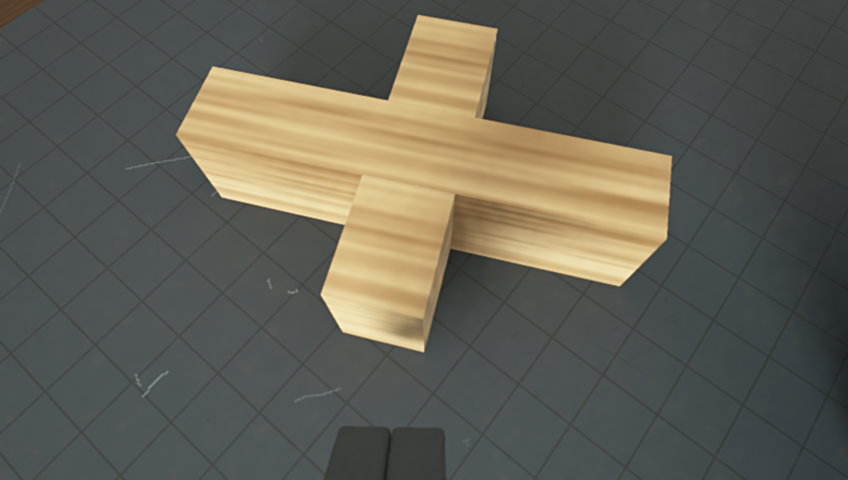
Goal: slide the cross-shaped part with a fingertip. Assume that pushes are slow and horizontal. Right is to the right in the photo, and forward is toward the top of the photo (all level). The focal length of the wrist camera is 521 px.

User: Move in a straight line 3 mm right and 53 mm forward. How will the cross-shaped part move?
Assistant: It slides along with almost no turn.
